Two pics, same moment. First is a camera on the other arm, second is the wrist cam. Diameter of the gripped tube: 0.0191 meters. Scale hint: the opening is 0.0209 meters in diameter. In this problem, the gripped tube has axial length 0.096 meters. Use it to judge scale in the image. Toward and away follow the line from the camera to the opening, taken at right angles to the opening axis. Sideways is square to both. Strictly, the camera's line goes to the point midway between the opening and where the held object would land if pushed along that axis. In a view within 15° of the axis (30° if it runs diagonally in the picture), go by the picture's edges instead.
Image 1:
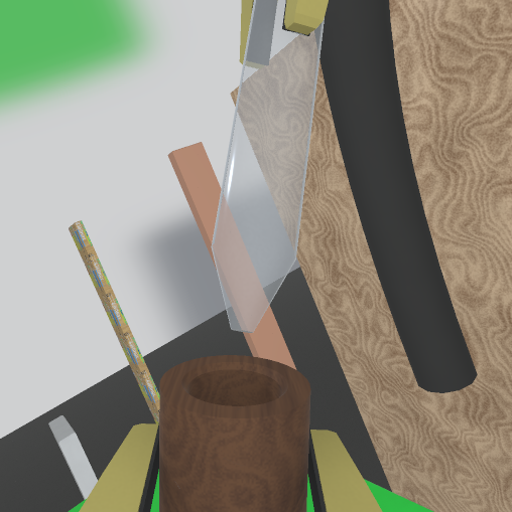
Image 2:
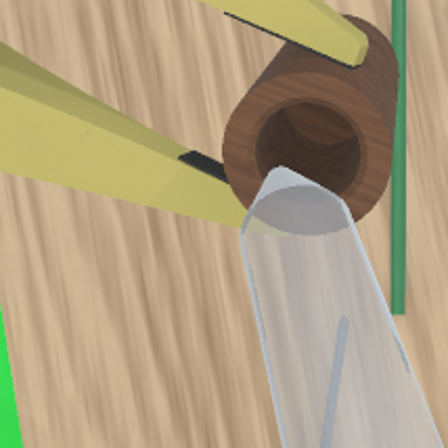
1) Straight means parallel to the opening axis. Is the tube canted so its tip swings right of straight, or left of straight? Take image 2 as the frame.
Left
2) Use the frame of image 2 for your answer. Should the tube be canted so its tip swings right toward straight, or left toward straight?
Right
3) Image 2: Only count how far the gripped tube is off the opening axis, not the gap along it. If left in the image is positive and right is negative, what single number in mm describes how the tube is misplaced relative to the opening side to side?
+3.1 mm
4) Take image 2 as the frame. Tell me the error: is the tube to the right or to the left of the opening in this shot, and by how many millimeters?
To the left, 3.1 millimeters
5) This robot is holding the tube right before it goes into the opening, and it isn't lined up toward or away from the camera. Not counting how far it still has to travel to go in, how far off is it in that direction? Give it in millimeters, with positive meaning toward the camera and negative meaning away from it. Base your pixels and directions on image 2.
-1.5 mm
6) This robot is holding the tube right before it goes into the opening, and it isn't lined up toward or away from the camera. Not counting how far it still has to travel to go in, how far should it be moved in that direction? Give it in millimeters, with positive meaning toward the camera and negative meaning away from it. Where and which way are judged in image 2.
+1.5 mm
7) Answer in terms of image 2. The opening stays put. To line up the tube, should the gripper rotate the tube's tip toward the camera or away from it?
Rotate the tip 7° away from the camera.
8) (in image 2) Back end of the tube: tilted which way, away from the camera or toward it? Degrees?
Away from the camera, 7°
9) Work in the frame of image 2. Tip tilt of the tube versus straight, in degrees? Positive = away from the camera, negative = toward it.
-7°
